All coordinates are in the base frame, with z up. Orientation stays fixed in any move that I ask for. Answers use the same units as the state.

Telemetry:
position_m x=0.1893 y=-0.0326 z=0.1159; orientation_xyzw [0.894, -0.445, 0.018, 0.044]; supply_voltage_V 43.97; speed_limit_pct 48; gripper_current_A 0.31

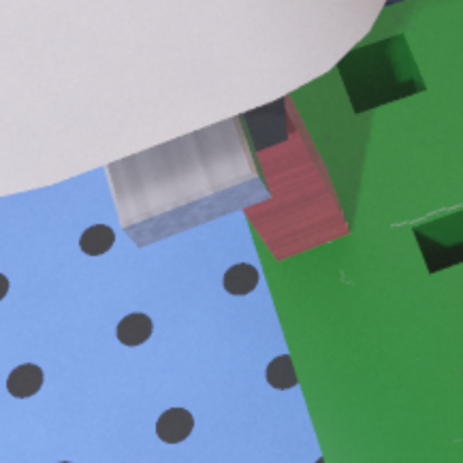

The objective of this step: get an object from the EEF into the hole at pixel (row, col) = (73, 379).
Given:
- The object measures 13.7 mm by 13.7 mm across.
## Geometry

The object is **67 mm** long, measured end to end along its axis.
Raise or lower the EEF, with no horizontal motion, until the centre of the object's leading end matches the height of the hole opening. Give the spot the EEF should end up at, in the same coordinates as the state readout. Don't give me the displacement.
x=0.1893 y=-0.0326 z=0.1148
